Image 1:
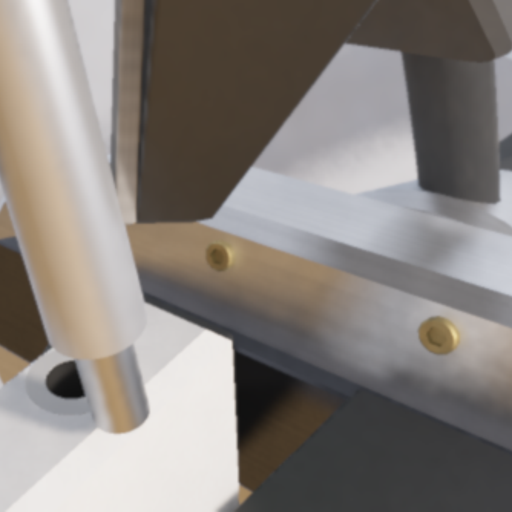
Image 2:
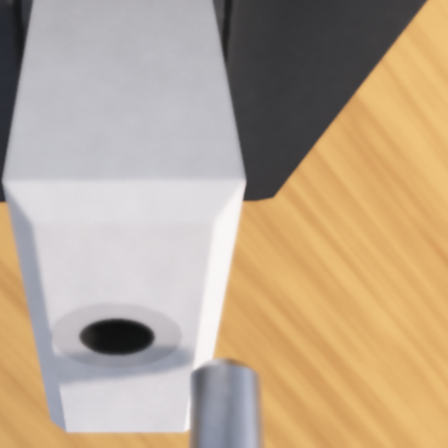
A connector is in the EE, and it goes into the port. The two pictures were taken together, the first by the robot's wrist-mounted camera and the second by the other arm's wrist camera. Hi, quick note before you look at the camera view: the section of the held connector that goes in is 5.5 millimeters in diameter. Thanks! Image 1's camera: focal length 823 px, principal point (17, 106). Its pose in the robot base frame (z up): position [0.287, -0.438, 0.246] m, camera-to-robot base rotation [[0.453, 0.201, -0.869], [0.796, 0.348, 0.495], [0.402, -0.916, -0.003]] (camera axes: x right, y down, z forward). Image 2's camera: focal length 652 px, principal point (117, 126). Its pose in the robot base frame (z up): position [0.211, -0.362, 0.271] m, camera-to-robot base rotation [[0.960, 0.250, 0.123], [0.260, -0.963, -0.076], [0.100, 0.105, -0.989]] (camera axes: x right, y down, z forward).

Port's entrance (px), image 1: (73, 379)
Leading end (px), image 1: (123, 418)
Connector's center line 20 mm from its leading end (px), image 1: (73, 239)
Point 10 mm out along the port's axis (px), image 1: (62, 298)
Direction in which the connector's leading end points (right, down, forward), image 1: [0.26, 0.90, 0.36]
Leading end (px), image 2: (225, 367)
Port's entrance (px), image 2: (117, 337)
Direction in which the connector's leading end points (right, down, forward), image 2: [0.09, -0.75, 0.65]
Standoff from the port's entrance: 1.4 mm
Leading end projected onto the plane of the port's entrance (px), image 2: (223, 350)
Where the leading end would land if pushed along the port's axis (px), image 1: (124, 430)
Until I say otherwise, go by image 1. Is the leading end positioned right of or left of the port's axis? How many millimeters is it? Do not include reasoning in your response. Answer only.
4.3 mm right
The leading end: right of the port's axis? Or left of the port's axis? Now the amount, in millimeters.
4.3 mm right
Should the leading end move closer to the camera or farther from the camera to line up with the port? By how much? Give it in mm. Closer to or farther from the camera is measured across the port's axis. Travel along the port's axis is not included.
7.7 mm farther
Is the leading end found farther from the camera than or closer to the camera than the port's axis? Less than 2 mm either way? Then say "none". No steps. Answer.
Closer
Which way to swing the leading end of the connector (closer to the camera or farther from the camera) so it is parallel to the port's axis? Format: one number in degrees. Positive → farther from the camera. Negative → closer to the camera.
0
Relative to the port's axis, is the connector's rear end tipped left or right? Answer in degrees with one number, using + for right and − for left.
-7
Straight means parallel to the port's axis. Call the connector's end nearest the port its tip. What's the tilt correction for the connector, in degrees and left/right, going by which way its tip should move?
7° left
